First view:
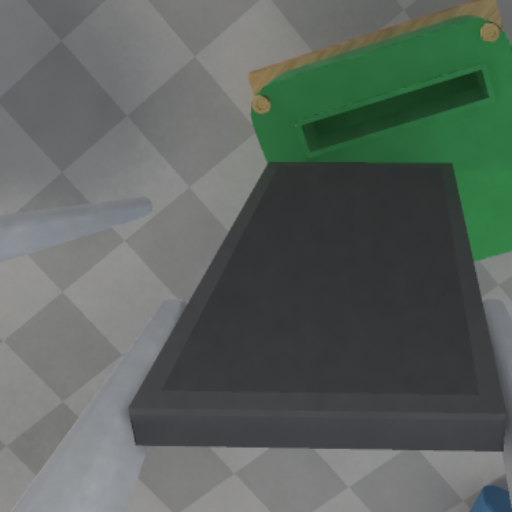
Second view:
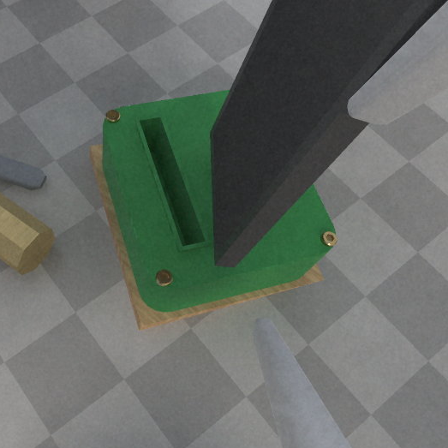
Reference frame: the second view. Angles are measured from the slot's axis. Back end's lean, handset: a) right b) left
a

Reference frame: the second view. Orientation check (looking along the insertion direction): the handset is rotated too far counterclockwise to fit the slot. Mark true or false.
False

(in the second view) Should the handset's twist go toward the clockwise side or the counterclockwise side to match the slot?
counterclockwise

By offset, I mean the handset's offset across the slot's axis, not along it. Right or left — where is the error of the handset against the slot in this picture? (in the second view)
Right

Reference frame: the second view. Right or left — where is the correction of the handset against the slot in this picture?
Left

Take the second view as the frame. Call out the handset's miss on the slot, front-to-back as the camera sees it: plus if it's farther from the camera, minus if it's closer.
-4.6 mm

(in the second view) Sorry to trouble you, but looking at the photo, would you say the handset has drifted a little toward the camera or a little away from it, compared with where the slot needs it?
toward

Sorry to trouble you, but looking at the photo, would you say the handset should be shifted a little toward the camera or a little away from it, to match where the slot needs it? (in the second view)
away
